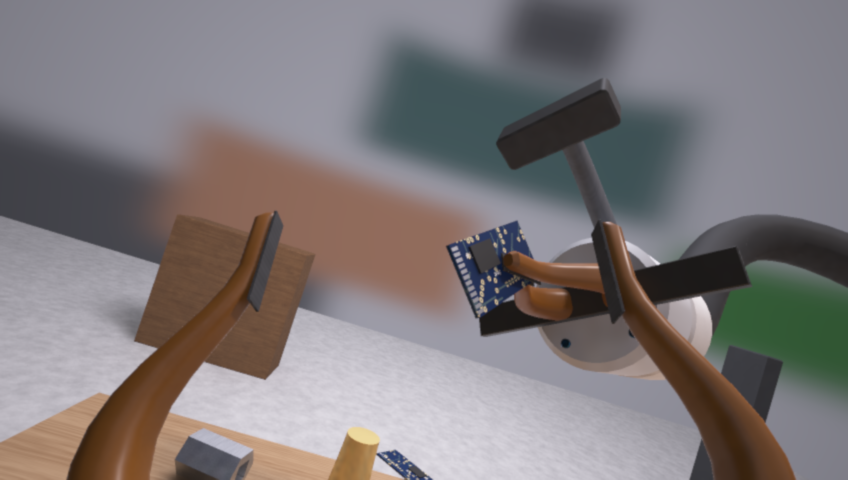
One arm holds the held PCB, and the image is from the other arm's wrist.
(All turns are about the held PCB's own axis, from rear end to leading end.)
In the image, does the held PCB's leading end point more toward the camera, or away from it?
toward
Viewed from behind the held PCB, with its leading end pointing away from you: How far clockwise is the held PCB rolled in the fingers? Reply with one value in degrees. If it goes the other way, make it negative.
2.8
